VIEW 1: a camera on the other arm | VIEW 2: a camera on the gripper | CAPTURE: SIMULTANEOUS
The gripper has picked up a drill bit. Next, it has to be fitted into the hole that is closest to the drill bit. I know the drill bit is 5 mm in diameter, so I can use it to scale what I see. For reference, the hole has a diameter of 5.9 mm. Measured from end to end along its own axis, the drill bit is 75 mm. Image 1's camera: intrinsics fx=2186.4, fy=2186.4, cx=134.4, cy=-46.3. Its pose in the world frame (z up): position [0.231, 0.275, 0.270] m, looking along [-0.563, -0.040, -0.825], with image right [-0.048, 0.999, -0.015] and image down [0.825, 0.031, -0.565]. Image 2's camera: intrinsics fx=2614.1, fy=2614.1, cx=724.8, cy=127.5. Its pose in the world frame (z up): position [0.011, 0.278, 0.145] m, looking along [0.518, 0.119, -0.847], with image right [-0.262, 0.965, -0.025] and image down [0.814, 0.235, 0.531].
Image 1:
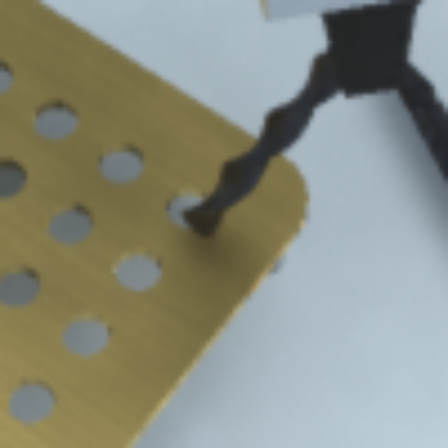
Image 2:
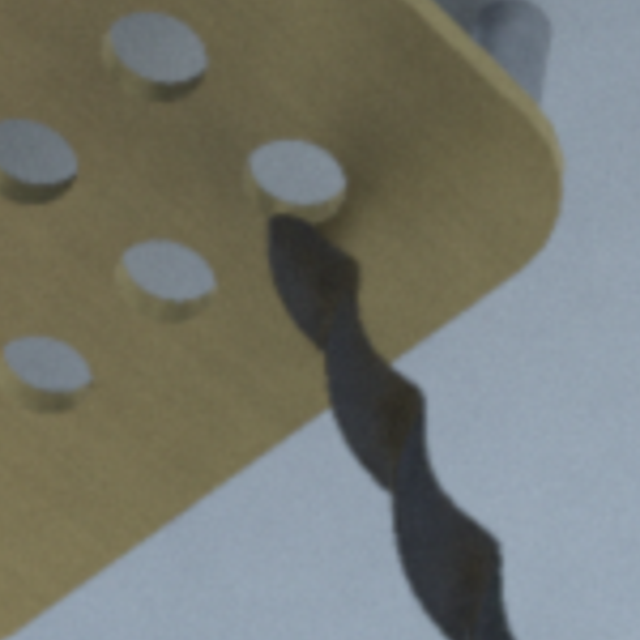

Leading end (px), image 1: (196, 224)
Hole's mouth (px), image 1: (189, 207)
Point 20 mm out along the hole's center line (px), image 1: (190, 129)
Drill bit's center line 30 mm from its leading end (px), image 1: (301, 104)
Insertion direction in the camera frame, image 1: [0.02, 0.56, 0.83]
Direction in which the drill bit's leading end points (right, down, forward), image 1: [-0.39, 0.56, 0.73]
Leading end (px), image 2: (298, 237)
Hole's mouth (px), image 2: (293, 183)
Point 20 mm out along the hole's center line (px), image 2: (229, 397)
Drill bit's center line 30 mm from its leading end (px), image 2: (457, 571)
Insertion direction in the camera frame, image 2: [0.02, -0.53, 0.85]
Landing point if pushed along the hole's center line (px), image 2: (301, 227)
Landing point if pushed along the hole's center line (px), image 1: (196, 227)
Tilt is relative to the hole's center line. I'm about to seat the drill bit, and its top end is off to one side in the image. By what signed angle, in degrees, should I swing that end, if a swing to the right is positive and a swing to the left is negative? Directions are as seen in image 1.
-24°
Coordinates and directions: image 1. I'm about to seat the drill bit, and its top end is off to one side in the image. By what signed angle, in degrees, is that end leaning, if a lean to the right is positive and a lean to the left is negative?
24°
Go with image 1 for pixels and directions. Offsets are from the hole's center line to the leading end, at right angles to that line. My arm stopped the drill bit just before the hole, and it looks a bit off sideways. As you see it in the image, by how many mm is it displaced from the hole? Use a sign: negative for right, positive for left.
-1 mm
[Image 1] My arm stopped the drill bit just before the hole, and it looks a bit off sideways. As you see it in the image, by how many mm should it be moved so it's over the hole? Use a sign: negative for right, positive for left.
+1 mm
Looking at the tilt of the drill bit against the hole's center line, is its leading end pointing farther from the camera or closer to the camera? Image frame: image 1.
Closer
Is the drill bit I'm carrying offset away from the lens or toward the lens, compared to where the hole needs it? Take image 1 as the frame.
It's offset toward the lens.
